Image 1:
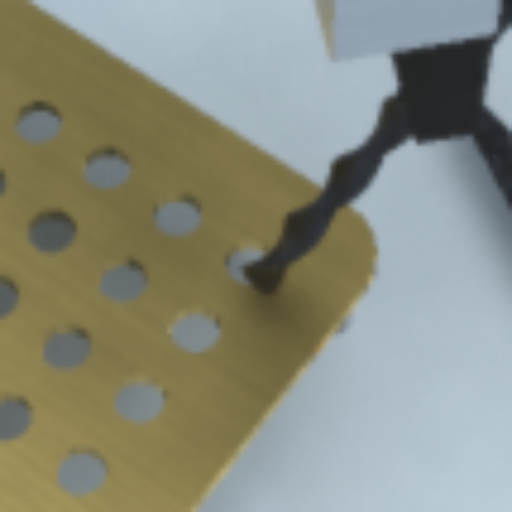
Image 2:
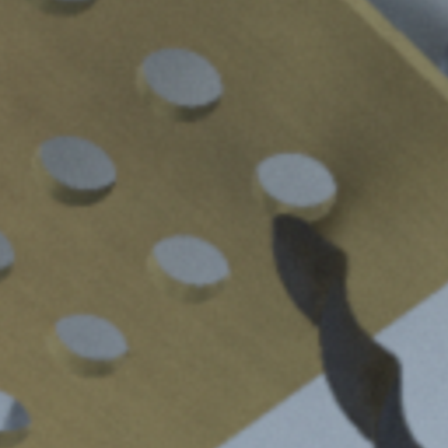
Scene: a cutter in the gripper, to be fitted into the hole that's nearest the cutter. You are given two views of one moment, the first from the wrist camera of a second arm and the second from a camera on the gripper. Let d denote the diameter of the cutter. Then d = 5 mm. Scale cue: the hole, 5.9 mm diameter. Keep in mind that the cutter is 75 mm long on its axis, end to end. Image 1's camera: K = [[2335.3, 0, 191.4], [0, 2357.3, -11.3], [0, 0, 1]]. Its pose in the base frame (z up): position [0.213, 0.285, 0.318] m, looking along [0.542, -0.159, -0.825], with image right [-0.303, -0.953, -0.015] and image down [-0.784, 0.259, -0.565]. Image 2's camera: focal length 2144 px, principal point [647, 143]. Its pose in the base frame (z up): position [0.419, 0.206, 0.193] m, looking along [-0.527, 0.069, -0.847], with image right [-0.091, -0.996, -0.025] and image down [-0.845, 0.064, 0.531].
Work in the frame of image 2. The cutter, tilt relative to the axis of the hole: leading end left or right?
left
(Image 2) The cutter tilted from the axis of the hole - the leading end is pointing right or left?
left
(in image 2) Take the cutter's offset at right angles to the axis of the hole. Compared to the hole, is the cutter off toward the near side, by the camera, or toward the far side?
Toward the far side, 3 mm.
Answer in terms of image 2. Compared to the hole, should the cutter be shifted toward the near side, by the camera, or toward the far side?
Toward the near side, 3 mm.
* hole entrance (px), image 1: [250, 261]
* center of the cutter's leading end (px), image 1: [257, 280]
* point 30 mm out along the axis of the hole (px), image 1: [251, 132]
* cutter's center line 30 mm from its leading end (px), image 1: [370, 150]
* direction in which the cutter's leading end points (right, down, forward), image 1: [-0.39, 0.56, 0.73]
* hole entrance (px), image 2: [293, 188]
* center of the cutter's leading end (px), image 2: [297, 232]
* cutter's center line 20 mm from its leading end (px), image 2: [379, 405]
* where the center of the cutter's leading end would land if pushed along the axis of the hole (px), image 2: [299, 225]
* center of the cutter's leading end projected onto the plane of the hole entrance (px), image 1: [257, 284]
